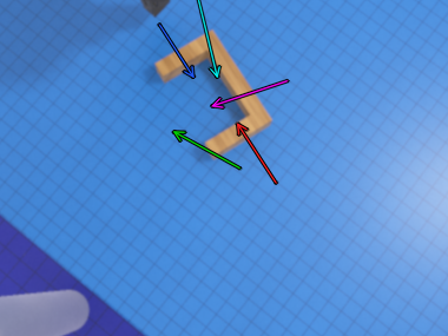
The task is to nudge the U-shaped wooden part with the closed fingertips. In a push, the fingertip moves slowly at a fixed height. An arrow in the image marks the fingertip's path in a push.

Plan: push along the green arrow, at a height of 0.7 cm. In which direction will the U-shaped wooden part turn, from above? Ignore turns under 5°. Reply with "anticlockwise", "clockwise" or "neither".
clockwise
